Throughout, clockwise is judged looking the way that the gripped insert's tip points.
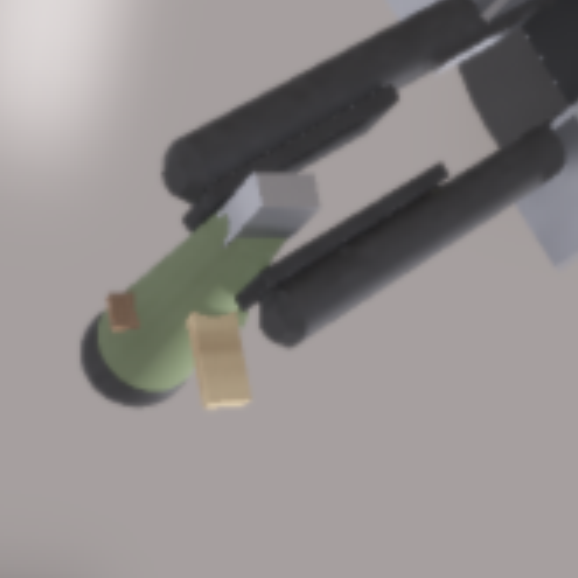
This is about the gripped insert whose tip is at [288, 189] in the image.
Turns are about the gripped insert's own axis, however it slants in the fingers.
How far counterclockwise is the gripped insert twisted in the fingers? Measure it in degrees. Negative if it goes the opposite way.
26
